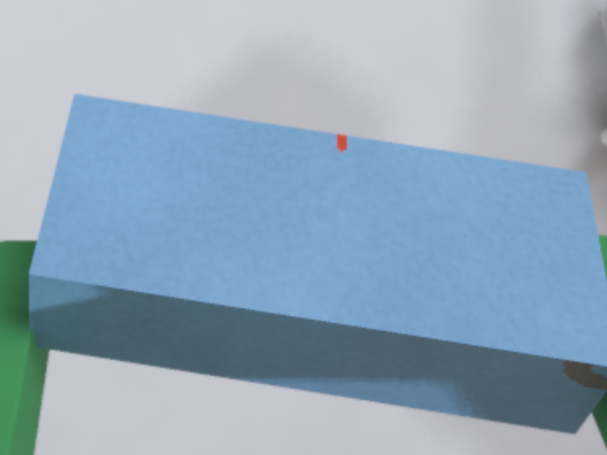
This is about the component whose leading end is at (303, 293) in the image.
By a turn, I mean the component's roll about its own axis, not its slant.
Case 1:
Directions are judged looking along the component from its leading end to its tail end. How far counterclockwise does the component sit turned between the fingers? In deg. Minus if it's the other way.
7
